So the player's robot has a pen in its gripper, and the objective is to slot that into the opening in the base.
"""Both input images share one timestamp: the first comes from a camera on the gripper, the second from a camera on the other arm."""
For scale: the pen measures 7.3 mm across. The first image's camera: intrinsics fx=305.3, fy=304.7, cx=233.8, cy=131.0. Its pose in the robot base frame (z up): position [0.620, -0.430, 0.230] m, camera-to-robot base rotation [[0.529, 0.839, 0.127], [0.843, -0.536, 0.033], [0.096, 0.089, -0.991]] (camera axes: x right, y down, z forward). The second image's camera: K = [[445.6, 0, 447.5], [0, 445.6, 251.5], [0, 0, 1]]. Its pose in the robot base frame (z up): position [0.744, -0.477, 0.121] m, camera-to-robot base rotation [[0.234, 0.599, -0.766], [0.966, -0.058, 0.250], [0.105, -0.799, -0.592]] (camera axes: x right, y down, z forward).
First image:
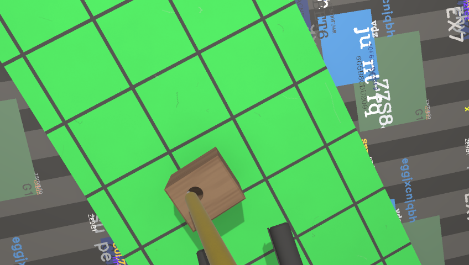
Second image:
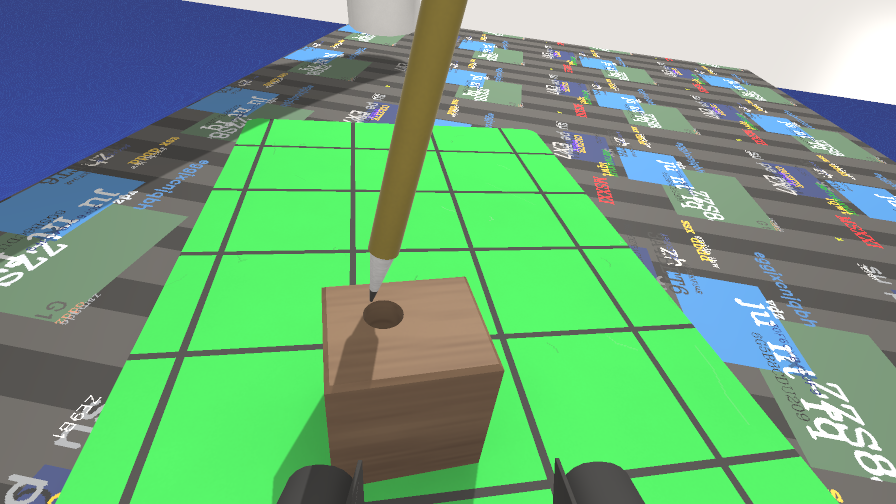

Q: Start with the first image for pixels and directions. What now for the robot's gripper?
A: Swing the pen's tail end 9° left and 4° away from the camera, pivoting on its leading end. Shift the pen 5 mm right and 2 mm away from the camera. Then slide it straight in.
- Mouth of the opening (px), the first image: [195, 194]
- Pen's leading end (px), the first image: [187, 191]
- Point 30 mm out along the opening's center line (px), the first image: [193, 211]
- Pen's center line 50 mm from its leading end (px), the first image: [199, 216]
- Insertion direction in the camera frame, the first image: [-0.10, -0.09, 0.99]
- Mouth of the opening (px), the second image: [383, 314]
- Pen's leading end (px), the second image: [371, 301]
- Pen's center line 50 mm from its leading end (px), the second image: [417, 113]
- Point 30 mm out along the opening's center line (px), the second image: [386, 210]
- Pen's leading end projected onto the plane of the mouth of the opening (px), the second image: [371, 303]
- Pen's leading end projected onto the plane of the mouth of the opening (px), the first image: [188, 191]
